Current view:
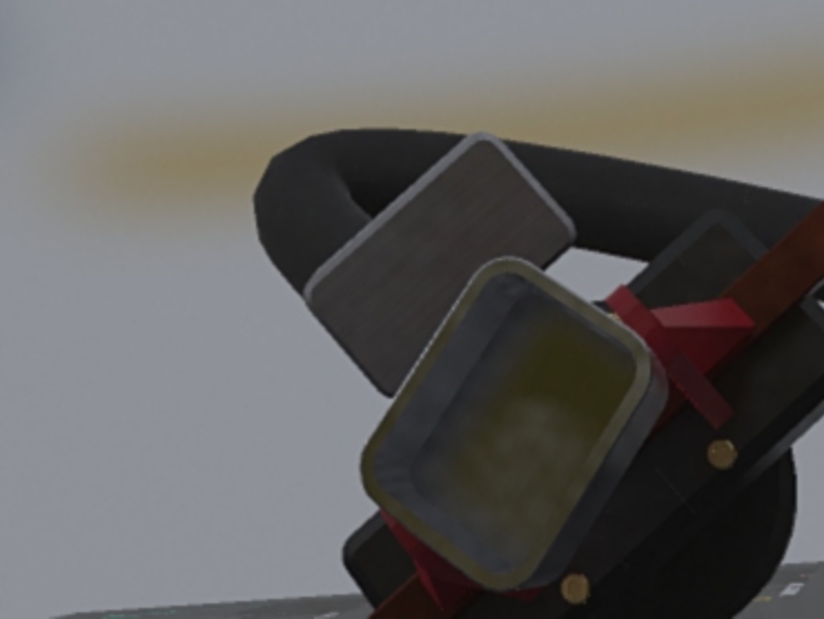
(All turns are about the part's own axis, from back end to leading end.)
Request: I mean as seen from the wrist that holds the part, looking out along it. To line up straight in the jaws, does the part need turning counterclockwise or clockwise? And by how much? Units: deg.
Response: 15.3° counterclockwise
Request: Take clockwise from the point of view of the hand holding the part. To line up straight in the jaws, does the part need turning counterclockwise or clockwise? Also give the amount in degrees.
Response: 15.3° counterclockwise
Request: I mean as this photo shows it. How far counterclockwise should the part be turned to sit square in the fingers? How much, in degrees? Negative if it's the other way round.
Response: -15.3
